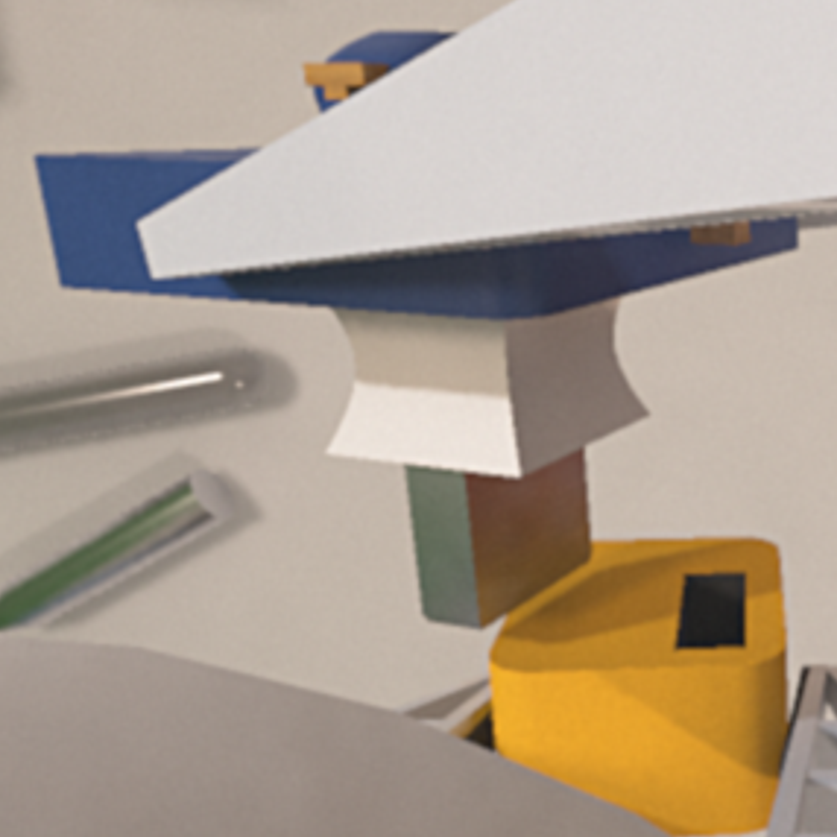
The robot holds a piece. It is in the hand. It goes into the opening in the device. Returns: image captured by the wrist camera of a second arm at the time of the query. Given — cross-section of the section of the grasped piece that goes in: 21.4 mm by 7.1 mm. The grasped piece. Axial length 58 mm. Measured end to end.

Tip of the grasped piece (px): (513, 589)
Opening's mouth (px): (713, 608)
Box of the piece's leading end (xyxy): [428, 555, 589, 630]
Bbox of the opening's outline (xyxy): [673, 571, 746, 650]
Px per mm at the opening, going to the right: 8.7
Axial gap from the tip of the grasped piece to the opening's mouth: 3.4 mm
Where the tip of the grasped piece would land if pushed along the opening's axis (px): (516, 618)

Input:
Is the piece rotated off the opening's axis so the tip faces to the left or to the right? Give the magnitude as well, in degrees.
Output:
Right, 0.3 degrees

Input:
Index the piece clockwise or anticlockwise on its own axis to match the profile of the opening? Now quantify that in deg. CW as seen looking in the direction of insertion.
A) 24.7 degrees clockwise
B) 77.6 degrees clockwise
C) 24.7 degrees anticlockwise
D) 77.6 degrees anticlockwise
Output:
C

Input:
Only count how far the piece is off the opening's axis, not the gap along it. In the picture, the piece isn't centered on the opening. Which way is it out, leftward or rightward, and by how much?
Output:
Leftward, 21.9 mm
